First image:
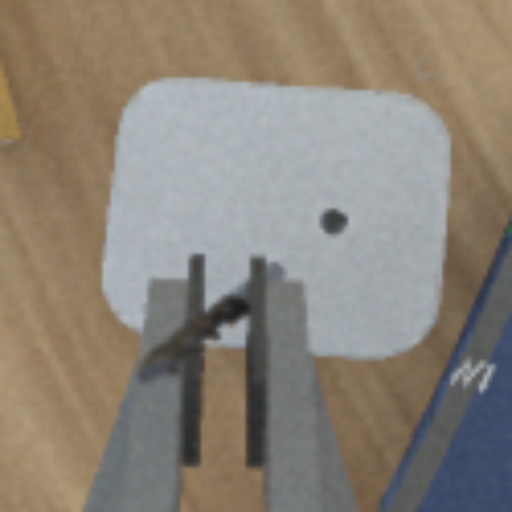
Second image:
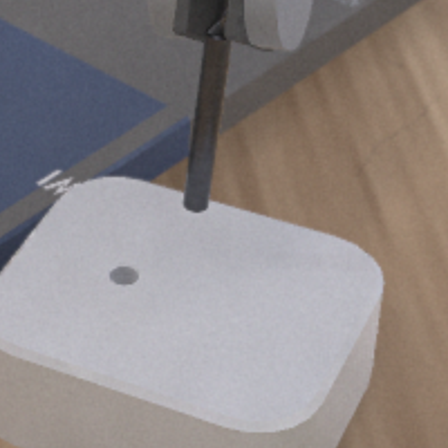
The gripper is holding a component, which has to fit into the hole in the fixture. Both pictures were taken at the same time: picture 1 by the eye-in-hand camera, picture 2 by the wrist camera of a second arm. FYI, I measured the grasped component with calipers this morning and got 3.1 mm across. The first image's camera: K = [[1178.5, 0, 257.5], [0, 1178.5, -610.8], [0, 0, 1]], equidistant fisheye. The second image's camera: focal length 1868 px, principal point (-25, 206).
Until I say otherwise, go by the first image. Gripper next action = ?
Swing the component's back end 3.9 degrees right, pivoting on its leading end. Shift the component 6.8 mm right and 5.8 mm up in the image. Then guide it straight in.
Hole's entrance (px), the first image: (333, 222)
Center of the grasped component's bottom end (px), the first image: (273, 273)
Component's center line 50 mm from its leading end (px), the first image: (173, 355)
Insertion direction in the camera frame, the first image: [0.10, 0.56, 0.82]
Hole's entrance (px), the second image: (124, 273)
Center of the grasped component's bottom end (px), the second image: (195, 206)
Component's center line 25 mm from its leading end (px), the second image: (219, 33)
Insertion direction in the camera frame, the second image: [0.03, 0.79, 0.62]
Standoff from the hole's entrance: 8.1 mm
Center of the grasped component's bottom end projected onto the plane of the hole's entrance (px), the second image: (192, 258)
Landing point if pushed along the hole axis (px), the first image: (279, 264)
